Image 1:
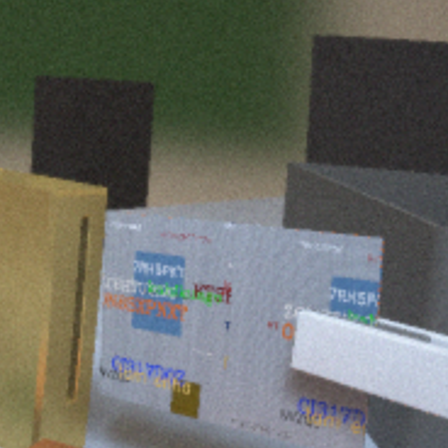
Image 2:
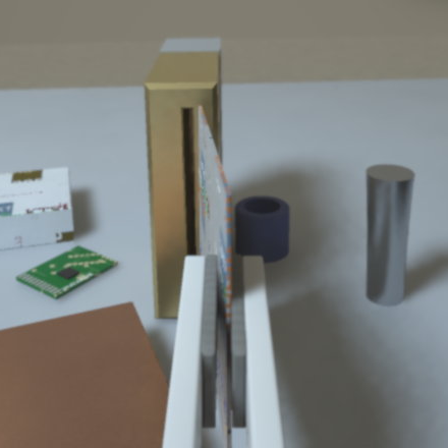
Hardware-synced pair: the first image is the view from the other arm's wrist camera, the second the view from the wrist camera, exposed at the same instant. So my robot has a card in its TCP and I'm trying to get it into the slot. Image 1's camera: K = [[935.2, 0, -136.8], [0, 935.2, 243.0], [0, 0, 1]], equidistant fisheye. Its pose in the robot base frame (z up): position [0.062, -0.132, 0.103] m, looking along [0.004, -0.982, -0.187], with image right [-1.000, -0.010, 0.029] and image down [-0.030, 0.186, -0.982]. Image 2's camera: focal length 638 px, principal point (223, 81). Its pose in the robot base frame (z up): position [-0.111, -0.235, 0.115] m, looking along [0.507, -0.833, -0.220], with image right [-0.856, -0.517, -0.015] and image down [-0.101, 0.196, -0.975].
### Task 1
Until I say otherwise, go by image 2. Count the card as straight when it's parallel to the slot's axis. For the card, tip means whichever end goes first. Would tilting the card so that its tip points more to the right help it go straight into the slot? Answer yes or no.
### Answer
yes
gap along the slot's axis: 5.9 mm
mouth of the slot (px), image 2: (189, 193)
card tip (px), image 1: (103, 303)
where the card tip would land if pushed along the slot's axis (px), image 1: (89, 299)

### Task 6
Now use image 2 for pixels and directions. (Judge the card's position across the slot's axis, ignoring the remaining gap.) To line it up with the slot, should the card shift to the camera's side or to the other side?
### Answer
the other side

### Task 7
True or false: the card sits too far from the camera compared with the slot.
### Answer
False
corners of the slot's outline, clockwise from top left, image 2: (182, 109), (192, 109), (196, 272), (187, 272)
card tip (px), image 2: (200, 190)
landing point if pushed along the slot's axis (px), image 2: (201, 183)
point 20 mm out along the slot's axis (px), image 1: (128, 328)
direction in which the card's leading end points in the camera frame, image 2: [-0.10, -0.14, 0.98]
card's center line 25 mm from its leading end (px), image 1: (172, 316)

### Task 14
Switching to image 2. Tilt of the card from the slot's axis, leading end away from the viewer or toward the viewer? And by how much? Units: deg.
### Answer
5 degrees away

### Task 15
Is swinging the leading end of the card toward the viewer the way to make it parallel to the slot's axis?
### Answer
yes
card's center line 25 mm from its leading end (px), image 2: (206, 218)
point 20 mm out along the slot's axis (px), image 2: (186, 219)
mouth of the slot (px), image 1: (79, 311)

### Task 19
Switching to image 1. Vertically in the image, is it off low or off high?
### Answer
High

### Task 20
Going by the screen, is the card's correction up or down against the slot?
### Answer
The correction is down on the screen.
